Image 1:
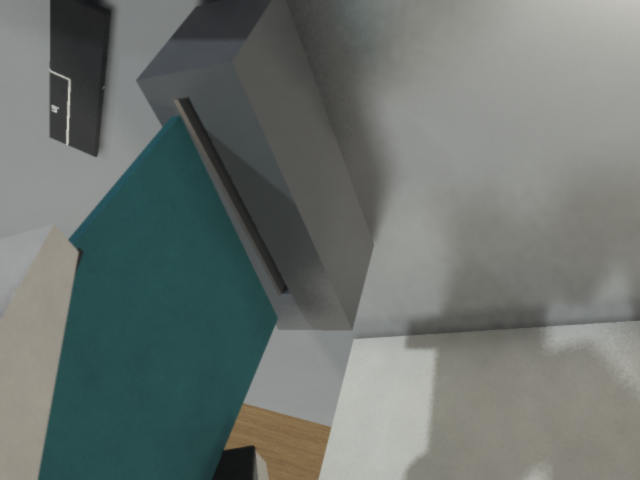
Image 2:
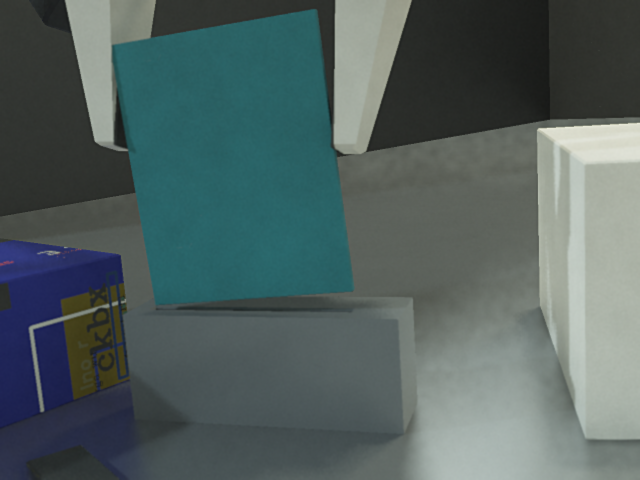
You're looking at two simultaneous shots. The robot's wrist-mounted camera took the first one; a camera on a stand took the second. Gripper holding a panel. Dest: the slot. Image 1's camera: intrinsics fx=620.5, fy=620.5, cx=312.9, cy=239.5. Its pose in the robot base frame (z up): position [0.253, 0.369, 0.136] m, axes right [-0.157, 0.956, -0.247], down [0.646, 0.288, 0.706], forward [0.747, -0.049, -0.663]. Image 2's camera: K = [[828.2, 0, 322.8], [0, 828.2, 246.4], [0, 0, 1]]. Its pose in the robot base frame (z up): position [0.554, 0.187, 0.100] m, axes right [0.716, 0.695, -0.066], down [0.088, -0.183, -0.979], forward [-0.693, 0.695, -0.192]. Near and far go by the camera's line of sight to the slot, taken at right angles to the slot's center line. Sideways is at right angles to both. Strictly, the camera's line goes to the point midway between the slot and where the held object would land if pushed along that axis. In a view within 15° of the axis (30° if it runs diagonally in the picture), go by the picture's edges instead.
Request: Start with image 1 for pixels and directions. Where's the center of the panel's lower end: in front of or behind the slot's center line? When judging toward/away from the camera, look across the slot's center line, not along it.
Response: Behind
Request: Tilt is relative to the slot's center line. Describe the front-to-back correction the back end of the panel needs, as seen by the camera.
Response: Leaning away from the camera
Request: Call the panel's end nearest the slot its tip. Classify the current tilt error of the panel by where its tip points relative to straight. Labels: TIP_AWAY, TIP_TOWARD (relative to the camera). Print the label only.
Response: TIP_AWAY
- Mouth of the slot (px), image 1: (240, 211)
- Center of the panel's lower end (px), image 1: (231, 229)
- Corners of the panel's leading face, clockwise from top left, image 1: (172, 117), (181, 116), (277, 316), (270, 316)
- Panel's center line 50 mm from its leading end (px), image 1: (135, 399)
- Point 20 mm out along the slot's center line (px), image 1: (211, 271)
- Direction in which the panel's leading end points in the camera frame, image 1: [0.27, -0.65, 0.71]
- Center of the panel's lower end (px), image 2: (251, 297)
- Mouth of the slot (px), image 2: (249, 309)
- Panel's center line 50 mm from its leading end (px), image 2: (225, 131)
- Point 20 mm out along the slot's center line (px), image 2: (243, 244)
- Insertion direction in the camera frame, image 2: [0.07, 0.98, 0.19]
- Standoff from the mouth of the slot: 4.1 mm
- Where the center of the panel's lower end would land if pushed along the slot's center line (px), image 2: (252, 311)
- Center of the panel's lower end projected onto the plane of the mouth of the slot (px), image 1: (236, 217)
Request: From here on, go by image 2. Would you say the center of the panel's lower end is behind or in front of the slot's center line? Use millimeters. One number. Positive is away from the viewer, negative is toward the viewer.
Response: -2.7
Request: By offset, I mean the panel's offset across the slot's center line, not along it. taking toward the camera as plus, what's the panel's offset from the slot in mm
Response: +2.7 mm
